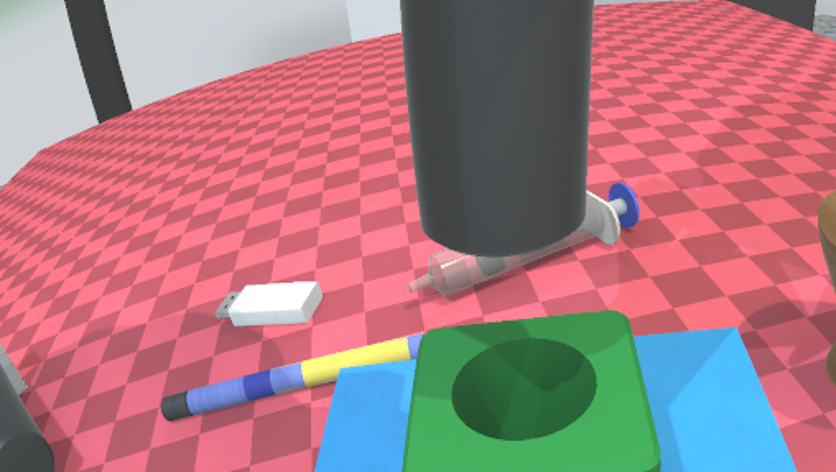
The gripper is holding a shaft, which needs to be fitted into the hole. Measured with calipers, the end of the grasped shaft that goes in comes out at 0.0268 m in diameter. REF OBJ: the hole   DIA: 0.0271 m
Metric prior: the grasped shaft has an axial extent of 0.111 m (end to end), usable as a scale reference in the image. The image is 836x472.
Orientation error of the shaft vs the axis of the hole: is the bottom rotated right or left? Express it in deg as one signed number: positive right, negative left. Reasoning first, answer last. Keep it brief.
Bottom at (503, 218)
30 mm back along its center line: (497, 36)
If it were straight, that would be at (484, 37)
The difference has a component of 13.3 px right
At about 7.11 px/mm, that's 13.3 / 7.11 = 1.9 mm
Its rear end leans asin(1.9 / 30) = 4° that way, so its bottom points left
Final answer: -4

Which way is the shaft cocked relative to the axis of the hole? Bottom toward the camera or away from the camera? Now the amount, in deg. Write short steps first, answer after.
Bottom at (503, 218)
30 mm back along its center line: (497, 36)
If it were straight, that would be at (484, 37)
The difference has a component of 0.0 px away from the camera
At about 1.35 px/mm, that's 0.0 / 1.35 = 0.0 mm
Its rear end leans asin(0.0 / 30) = 0° that way
Final answer: 0°

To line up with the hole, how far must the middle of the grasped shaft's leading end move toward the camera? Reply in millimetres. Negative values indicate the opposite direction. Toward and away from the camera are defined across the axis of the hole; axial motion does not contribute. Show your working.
Bottom at (503, 218), hole at (523, 385)
Gap along the axis ≈ 30.7 mm
Pushed straight in, it lands at (523, 360)
Its miss has a component of 24.5 px away from the camera
Scale that way ≈ 3.56 px/mm
Offset = 24.5 / 3.56 = 6.9 mm
Final answer: 6.9

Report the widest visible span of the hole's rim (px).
146 px

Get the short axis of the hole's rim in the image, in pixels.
101 px

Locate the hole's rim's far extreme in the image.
(516, 339)

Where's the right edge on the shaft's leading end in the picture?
(576, 212)

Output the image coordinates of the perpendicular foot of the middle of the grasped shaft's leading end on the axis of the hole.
(501, 239)
